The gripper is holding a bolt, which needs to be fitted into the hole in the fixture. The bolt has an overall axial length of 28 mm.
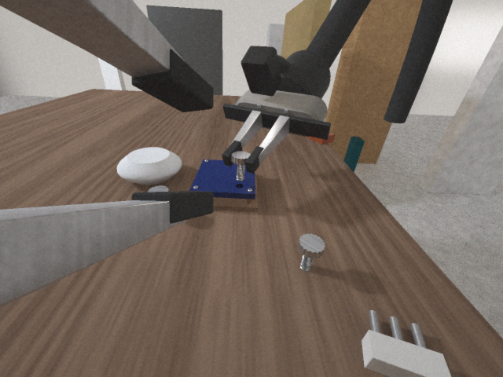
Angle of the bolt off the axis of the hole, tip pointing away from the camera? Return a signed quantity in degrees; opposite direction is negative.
0

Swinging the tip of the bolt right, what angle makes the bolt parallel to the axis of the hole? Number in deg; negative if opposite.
0

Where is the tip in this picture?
(240, 179)

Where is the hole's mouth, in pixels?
(239, 185)

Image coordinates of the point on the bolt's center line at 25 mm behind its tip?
(241, 157)

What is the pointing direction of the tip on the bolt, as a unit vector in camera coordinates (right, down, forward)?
[-0.05, 0.85, 0.53]

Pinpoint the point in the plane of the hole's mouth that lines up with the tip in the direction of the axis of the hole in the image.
(239, 185)

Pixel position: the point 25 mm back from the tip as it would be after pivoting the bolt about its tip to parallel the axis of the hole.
(241, 157)
